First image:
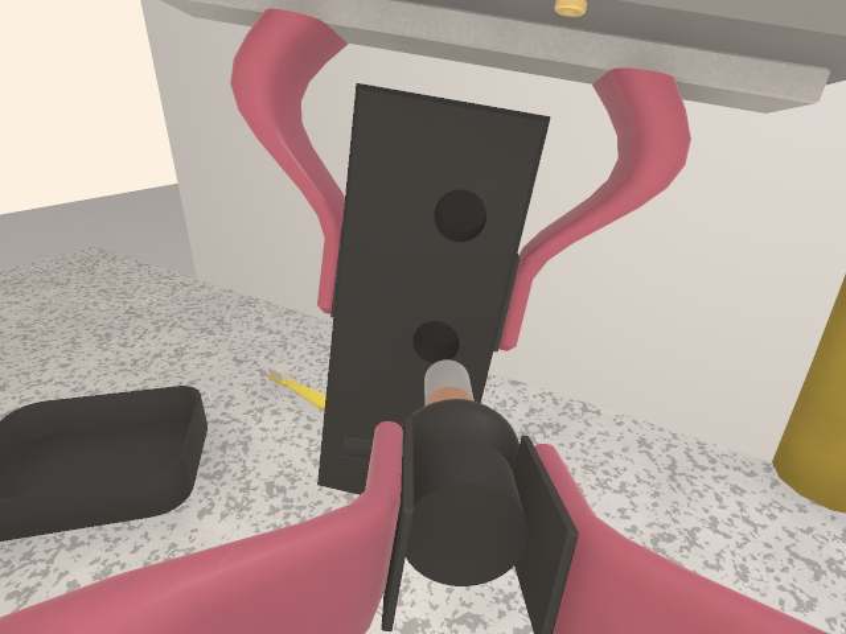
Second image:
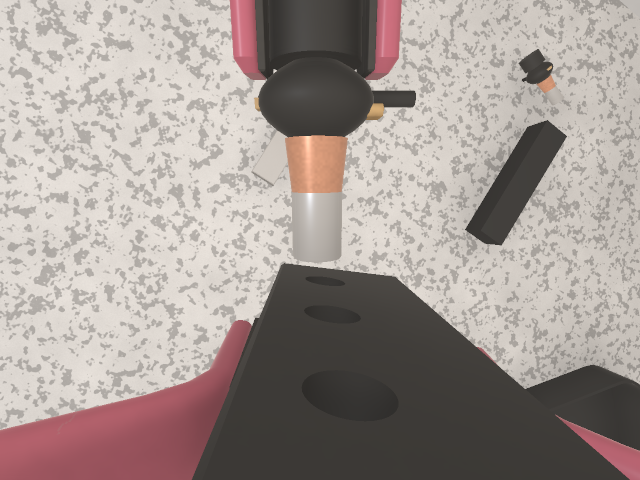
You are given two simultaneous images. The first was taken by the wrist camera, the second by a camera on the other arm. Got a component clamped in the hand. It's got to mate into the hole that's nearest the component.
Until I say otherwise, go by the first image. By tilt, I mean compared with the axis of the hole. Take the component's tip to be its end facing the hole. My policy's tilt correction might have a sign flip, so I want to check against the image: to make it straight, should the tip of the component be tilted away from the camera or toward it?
The tip should be tilted toward the camera.
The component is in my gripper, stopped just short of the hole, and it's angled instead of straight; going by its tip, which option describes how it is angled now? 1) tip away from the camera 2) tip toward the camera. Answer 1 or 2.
1
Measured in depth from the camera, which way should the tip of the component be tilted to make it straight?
Toward the camera
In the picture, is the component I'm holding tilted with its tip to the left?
Yes
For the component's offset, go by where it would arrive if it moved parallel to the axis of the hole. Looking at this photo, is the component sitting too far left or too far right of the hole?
It's sitting too far right.
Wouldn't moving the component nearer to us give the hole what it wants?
Yes
